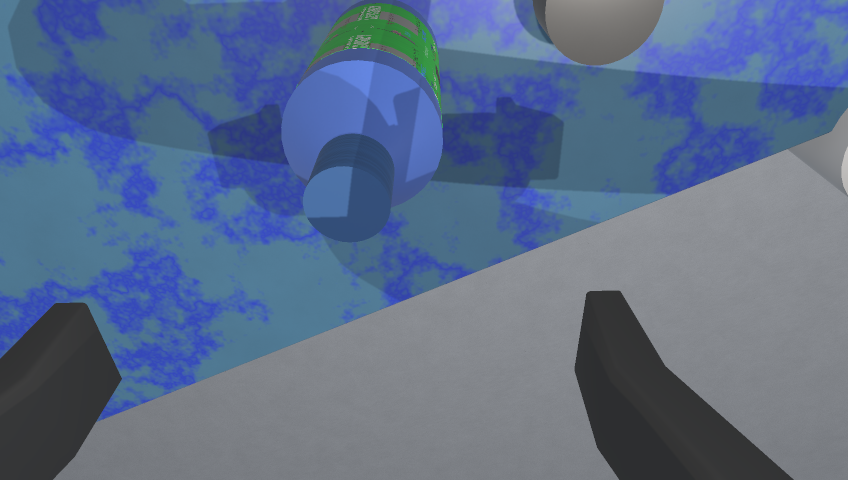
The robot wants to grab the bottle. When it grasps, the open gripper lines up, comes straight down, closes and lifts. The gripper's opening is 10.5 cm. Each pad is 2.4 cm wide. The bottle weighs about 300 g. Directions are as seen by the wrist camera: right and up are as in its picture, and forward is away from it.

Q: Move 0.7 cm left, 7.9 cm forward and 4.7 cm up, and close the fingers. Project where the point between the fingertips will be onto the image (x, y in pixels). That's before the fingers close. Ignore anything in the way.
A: [354, 168]

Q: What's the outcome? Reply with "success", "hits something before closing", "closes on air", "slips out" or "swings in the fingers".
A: success

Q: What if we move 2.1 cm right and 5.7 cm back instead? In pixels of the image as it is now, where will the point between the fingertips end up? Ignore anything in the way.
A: [441, 422]

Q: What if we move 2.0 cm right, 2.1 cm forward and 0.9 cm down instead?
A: [429, 358]

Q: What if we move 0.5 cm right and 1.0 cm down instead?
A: [362, 385]
